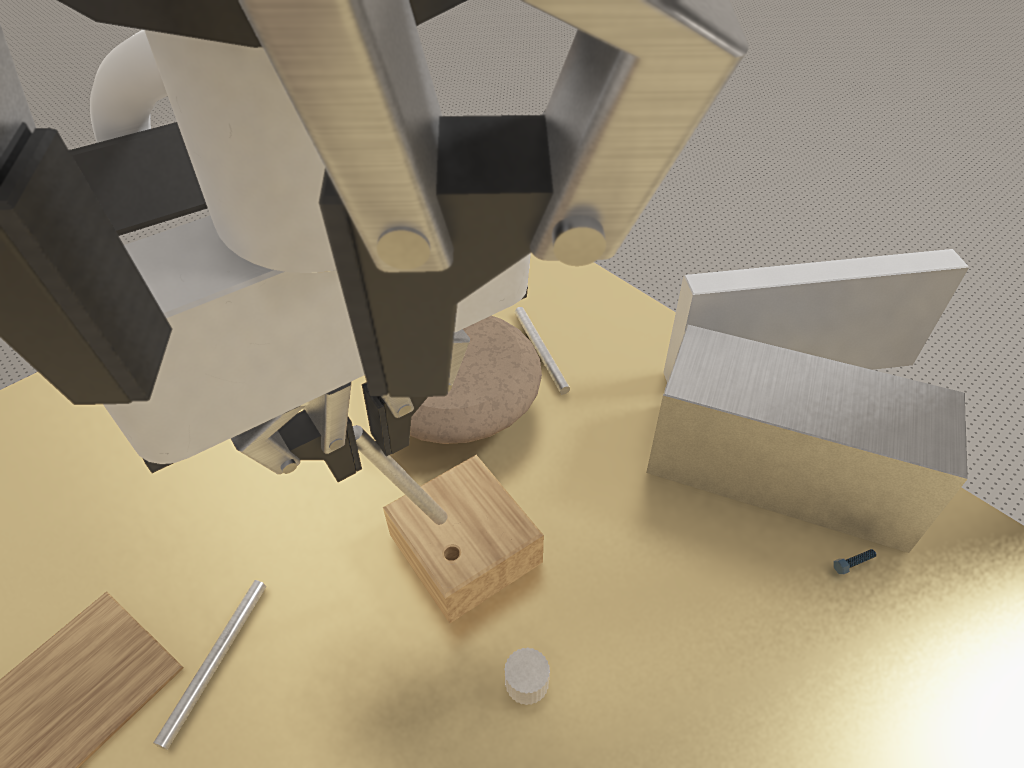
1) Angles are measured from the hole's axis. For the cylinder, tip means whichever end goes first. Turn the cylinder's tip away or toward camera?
toward
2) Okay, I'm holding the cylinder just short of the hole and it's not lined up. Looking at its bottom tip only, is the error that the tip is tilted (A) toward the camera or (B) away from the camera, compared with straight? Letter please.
B
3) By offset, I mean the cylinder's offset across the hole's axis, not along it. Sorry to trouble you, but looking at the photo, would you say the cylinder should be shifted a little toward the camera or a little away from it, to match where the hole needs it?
toward
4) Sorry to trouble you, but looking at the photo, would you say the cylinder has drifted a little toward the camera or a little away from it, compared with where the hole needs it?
away
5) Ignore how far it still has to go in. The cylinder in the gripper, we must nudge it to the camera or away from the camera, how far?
To the camera, 5 mm.
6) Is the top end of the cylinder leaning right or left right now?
Left
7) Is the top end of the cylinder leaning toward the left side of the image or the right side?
Left side
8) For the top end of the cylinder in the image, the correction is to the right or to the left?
right
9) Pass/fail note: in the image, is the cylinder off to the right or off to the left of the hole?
Off to the left
